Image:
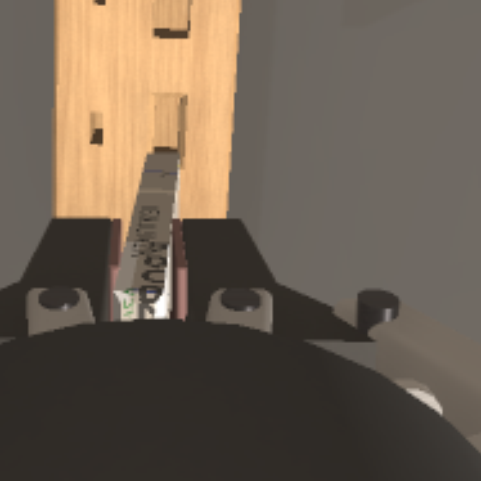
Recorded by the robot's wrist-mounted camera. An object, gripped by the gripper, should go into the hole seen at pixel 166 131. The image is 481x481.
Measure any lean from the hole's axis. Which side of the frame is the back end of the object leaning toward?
Left
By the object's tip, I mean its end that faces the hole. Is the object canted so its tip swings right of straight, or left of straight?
Right
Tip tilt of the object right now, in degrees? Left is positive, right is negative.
-2.9°
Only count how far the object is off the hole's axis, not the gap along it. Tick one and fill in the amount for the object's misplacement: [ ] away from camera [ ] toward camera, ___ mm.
Toward camera, 8 mm
